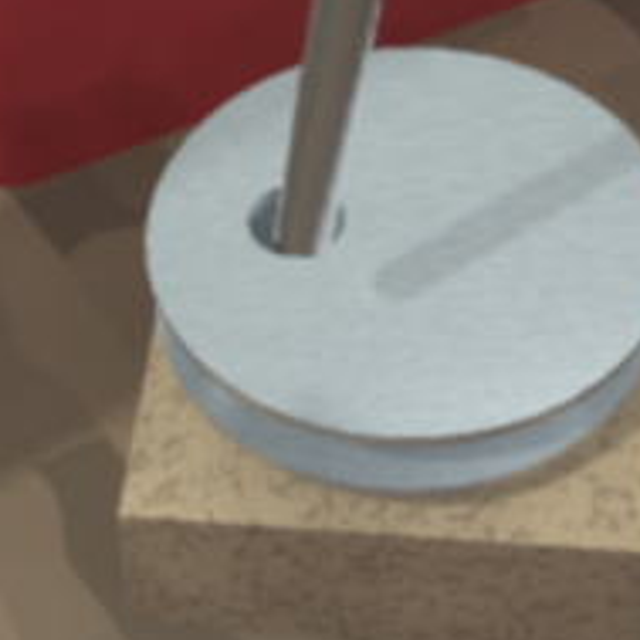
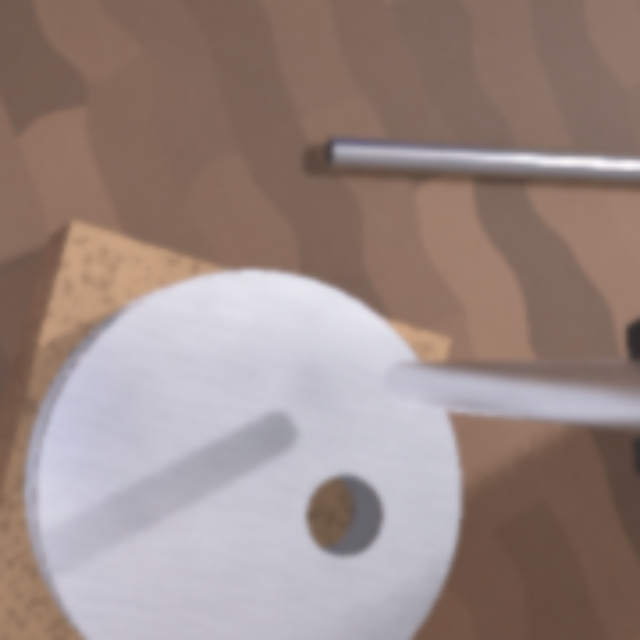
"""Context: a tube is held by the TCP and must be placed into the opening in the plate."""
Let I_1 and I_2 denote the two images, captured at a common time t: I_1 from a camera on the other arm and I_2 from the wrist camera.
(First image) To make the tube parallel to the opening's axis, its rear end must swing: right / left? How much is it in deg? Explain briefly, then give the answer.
Tip at (302, 236)
30 mm back along its center line: (330, 89)
If it were straight, that would be at (298, 96)
The difference has a component of 32.1 px right
At about 6.8 px/mm, that's 32.1 / 6.8 = 4.7 mm
Its rear end leans asin(4.7 / 30) = 9° that way, so its tip points left
So: 9° left

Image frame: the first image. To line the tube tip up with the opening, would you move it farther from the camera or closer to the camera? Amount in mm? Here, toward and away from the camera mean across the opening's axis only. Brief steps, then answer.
The first image: tip at (302, 236), opening at (296, 219)
The second image: tip at (405, 383), opening at (345, 516)
Let g be the gap along the axis, d the offset away from the first image's camera, and s the offset to the right in the first image
s ≈ 1.1 mm
In the first image it looks -2.8 mm out along the axis: 0.69 g + 0.72 d = -2.8
In the second image it looks -30.0 mm across the axis (down is positive): 0.99 d + 0.11 s = -30.0
Solving: g = 27.7 mm, d = -30.4 mm
So: 30.4 mm farther
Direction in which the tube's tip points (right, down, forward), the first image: [-0.06, 0.58, 0.81]
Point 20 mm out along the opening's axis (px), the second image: (380, 523)
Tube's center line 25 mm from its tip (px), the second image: (440, 385)
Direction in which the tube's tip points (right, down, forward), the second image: [-0.40, 0.11, 0.91]
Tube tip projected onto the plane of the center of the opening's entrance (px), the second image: (354, 384)
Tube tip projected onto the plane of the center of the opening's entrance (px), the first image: (306, 341)

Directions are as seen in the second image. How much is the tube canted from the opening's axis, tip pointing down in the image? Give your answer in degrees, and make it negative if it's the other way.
-3
